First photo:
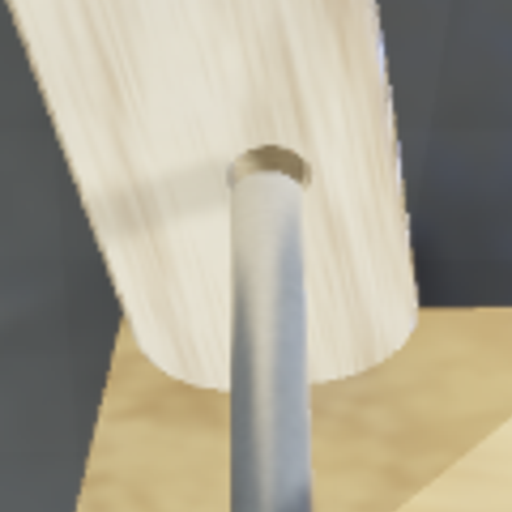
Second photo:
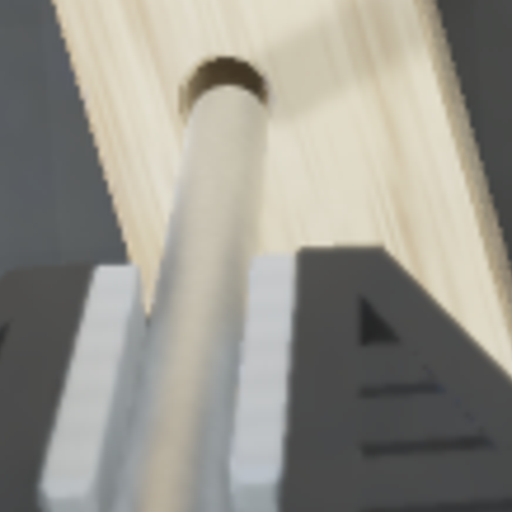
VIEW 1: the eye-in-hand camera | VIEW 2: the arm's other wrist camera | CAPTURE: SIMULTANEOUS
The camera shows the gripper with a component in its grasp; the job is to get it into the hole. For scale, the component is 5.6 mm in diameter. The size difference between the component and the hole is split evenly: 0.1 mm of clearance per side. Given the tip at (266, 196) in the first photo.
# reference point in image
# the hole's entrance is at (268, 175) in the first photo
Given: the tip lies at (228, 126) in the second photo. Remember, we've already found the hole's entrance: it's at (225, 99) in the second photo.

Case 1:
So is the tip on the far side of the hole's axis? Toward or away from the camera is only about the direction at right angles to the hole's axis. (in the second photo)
yes
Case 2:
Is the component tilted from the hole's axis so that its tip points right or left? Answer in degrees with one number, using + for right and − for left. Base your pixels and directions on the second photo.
-1
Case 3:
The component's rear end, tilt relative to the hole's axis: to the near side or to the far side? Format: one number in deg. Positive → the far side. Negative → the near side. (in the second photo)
-1
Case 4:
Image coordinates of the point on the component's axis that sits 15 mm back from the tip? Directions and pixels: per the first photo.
(269, 351)
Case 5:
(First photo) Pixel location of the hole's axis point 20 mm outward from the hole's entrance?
(279, 380)
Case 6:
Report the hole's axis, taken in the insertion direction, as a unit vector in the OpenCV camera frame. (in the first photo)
[0.00, -0.76, 0.65]
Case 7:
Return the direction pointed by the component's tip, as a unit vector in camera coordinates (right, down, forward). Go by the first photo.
[0.02, -0.76, 0.64]
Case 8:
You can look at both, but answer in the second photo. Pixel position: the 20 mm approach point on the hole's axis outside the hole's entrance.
(201, 211)
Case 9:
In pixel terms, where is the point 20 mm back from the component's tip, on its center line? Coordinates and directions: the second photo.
(212, 244)
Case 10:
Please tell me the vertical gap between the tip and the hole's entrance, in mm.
3.0
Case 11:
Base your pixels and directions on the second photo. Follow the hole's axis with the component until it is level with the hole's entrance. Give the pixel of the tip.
(231, 111)
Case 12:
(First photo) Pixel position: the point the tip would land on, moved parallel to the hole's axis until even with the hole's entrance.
(265, 168)
